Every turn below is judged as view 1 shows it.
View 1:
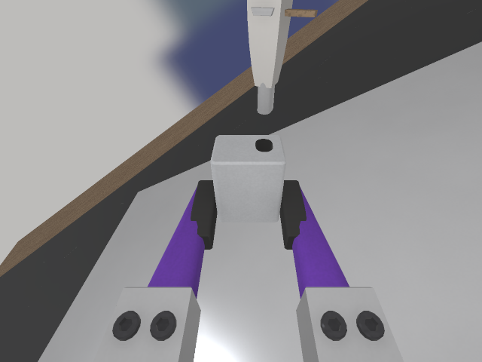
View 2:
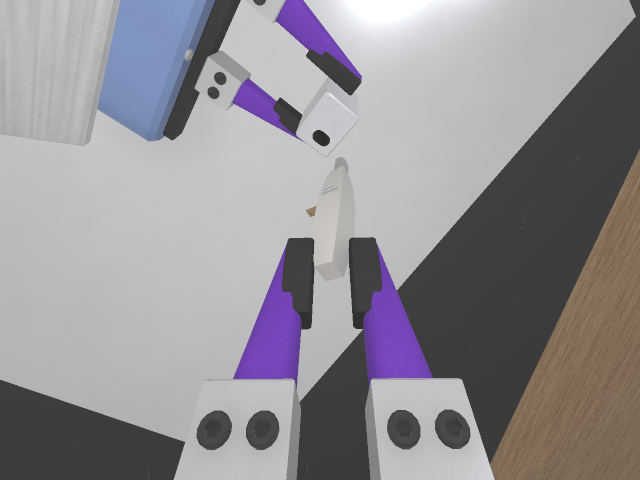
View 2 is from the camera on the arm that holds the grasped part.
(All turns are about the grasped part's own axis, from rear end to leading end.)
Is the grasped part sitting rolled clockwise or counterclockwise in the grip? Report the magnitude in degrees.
27.7 degrees counterclockwise
